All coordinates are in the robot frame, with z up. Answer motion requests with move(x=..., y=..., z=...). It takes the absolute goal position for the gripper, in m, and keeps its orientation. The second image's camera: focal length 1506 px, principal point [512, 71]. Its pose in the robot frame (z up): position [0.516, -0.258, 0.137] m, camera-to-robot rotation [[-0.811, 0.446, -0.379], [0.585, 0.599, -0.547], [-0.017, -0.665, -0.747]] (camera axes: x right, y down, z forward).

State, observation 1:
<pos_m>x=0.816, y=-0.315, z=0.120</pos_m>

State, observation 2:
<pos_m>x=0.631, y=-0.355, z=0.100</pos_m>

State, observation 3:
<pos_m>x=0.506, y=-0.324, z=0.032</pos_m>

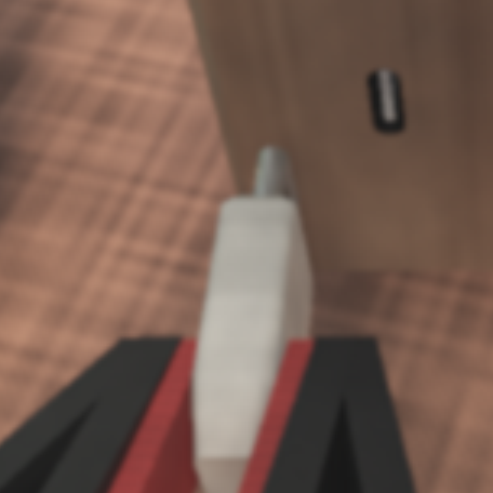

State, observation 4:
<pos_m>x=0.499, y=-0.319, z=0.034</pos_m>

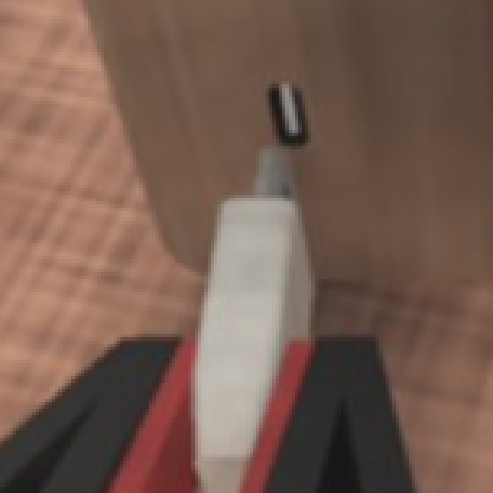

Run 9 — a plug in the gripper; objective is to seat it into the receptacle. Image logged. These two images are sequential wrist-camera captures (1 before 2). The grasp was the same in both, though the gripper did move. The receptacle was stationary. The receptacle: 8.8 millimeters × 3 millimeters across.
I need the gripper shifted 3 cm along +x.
move(x=0.529, y=-0.319, z=0.034)
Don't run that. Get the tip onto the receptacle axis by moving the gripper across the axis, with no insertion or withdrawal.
move(x=0.499, y=-0.319, z=0.034)
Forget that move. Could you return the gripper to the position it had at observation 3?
move(x=0.506, y=-0.324, z=0.032)
